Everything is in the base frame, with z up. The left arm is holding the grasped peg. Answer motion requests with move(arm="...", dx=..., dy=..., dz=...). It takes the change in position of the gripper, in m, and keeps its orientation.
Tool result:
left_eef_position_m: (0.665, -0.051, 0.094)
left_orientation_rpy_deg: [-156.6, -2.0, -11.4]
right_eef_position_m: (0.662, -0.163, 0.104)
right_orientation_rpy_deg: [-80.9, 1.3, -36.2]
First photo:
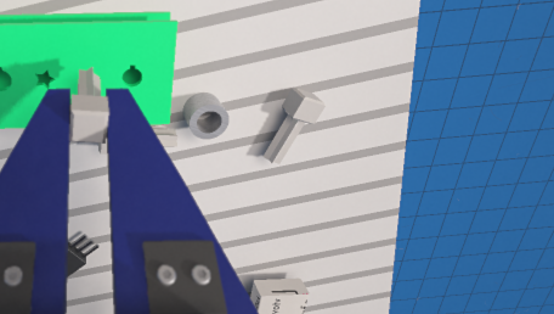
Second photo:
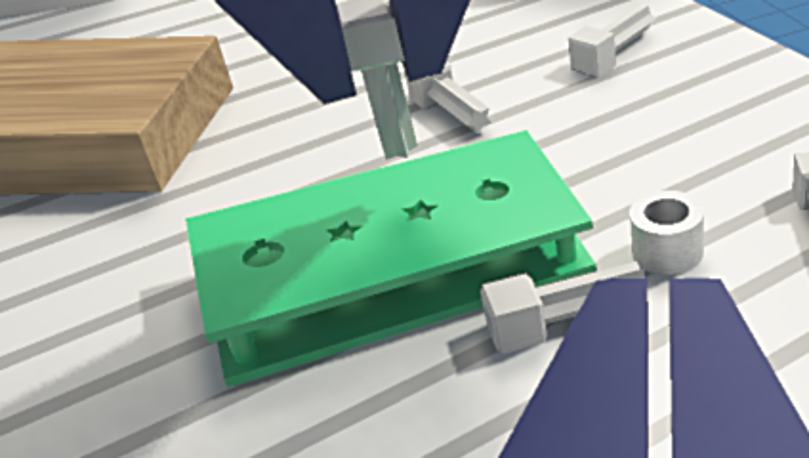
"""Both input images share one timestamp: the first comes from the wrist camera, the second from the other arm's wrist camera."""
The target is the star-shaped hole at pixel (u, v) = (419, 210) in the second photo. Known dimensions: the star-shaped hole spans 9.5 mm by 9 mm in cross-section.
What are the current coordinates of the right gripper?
(0.662, -0.163, 0.104)
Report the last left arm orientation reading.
[-156.6, -2.0, -11.4]
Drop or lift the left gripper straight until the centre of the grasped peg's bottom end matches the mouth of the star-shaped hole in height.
move(arm="left", dx=0.000, dy=0.000, dz=-0.014)
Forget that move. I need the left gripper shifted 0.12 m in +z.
move(arm="left", dx=0.000, dy=0.000, dz=0.120)
